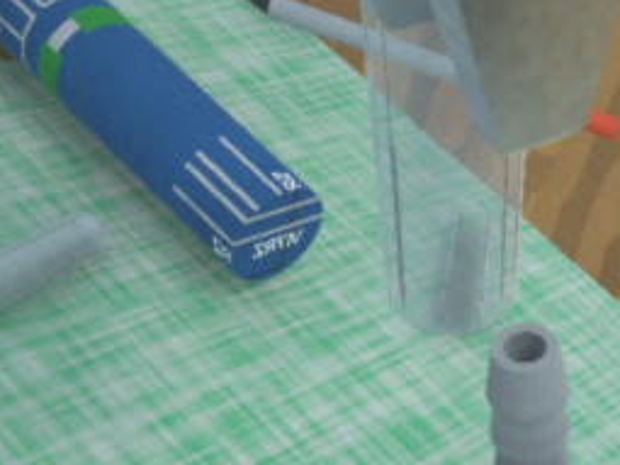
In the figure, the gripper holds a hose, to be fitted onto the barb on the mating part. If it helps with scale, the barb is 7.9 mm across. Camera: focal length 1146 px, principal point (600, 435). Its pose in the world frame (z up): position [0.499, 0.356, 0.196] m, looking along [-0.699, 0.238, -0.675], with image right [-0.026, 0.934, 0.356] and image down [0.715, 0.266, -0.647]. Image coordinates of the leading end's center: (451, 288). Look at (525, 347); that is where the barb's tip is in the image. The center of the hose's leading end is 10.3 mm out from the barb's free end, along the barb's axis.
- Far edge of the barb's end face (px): (522, 322)
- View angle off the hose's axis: 42°
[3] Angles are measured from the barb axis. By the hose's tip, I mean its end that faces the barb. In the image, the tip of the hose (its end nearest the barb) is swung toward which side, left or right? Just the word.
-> left
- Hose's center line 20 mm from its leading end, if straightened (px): (425, 71)
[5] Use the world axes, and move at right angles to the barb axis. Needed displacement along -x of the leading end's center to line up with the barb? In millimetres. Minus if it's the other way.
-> +3.4
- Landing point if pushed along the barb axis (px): (462, 373)
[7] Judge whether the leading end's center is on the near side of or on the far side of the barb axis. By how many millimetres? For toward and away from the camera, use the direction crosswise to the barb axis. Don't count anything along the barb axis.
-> Near side, 2.6 mm
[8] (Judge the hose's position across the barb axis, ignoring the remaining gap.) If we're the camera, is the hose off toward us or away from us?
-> toward us
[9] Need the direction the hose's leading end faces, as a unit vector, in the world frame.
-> [-0.16, 0.26, -0.95]
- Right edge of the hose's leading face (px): (516, 286)
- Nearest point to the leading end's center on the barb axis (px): (520, 261)
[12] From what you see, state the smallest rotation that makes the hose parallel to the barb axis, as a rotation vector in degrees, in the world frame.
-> [5, -4, -2]
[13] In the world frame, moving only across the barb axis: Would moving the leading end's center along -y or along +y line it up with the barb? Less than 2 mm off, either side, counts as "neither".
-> +y
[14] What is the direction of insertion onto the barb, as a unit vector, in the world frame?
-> [-0.09, 0.34, -0.94]
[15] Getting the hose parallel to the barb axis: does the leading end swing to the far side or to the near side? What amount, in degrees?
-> Near side, 5°
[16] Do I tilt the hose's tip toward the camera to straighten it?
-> Yes.
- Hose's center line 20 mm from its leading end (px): (448, 87)
